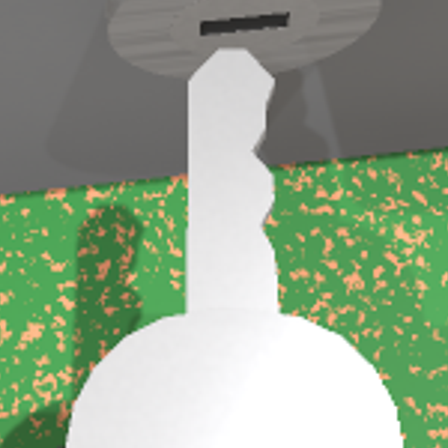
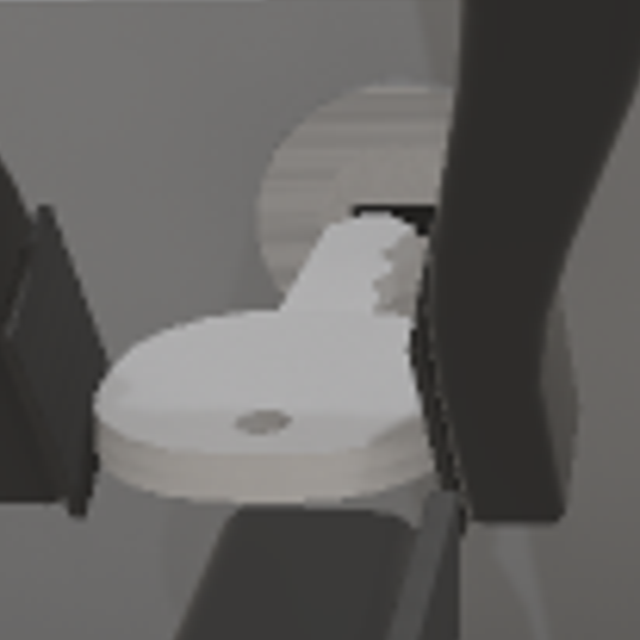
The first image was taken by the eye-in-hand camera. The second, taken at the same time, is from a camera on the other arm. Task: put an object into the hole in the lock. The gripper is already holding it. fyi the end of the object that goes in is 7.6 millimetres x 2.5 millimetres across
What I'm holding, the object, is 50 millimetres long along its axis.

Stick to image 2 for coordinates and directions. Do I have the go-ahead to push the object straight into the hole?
No. Tilt the object's rear end 6° right, pivoting on its tip. Move the object 1.5 mm right. Then guide it straight in.
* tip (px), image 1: [231, 54]
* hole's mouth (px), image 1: [244, 23]
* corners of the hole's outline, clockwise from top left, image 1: [199, 21], [289, 11], [288, 26], [200, 35]
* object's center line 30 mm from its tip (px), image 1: [233, 393]
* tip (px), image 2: [378, 229]
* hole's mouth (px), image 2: [398, 220]
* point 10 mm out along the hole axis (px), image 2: [390, 260]
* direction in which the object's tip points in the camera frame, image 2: [0.08, -0.22, 0.97]
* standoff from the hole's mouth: 3.0 mm
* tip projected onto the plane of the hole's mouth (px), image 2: [381, 217]
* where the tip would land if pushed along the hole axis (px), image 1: [228, 24]
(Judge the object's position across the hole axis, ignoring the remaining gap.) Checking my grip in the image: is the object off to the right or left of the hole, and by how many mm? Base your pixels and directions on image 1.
Left, 1.5 mm
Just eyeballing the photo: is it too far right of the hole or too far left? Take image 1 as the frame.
It's too far left.
